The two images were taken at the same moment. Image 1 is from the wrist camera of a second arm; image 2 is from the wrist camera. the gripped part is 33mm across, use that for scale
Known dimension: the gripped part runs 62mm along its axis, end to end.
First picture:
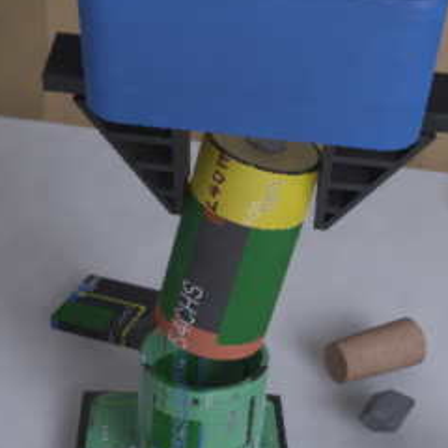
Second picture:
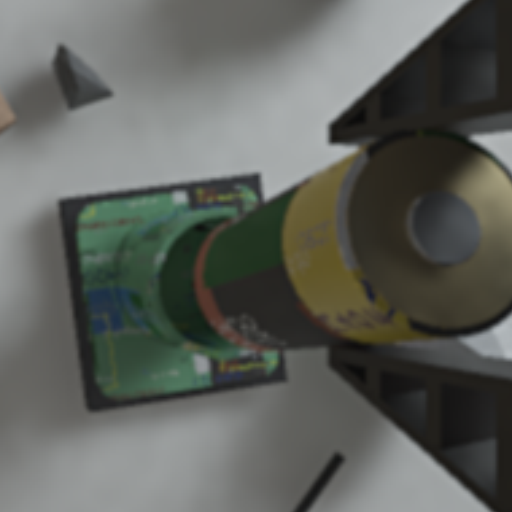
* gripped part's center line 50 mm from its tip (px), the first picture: (254, 177)
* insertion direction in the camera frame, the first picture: [-0.10, 0.89, 0.44]
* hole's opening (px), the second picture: (224, 283)
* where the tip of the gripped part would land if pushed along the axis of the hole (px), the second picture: (239, 279)
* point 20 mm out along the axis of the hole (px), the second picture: (258, 288)
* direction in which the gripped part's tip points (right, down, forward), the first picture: [-0.28, 0.85, 0.44]

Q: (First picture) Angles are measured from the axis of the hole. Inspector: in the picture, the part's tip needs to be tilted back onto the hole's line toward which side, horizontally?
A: Right

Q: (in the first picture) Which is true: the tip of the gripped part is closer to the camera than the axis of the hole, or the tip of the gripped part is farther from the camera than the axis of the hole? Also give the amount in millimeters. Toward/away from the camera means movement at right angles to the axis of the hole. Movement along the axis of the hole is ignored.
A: closer, 4.0 mm
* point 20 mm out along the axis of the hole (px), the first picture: (209, 296)
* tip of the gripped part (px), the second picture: (261, 282)
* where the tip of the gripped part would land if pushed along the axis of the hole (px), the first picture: (207, 360)
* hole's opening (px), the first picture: (205, 352)

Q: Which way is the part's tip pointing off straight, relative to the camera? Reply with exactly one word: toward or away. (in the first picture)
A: away

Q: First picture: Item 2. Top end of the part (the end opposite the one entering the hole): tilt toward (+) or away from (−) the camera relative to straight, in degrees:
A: 2°
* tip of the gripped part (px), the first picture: (209, 324)
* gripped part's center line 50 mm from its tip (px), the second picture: (394, 242)
